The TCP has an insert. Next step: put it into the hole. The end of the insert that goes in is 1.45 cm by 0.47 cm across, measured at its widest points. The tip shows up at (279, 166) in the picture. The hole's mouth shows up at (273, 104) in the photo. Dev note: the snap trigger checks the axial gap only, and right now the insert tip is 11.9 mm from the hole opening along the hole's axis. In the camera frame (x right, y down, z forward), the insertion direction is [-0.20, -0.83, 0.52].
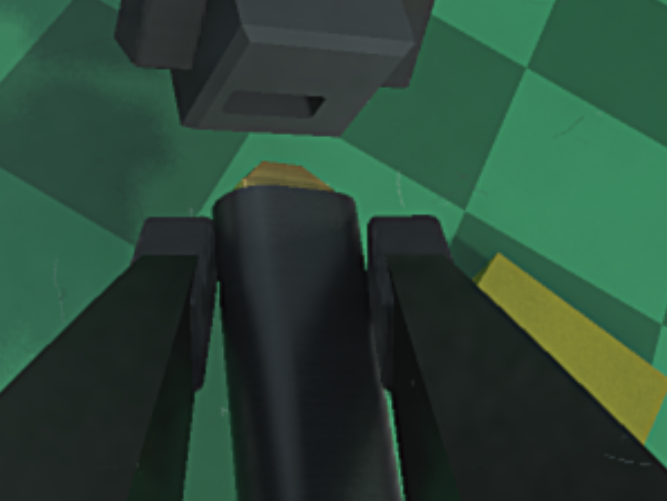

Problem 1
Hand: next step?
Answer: Swing the insert's back end 6.2° right and 2.5° closer to the camera, pivoting on its tip. Move the insert 1.4 mm right and 2.6 mm farther from the camera. Then guide it straight in.
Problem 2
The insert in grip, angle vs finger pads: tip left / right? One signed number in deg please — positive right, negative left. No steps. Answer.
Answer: -6.1
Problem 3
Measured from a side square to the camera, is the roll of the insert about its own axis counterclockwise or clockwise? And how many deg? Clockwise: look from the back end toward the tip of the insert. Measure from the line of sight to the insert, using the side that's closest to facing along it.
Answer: clockwise, 29.3°
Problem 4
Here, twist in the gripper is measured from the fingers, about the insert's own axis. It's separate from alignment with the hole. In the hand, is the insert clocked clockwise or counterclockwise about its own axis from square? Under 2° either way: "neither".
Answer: clockwise
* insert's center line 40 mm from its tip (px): (314, 451)
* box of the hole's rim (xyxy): [218, 90, 327, 118]
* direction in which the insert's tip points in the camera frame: [-0.10, -0.87, 0.48]
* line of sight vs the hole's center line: 57.7°
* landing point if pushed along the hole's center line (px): (262, 98)
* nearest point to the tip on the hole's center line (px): (290, 172)
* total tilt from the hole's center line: 6.7°
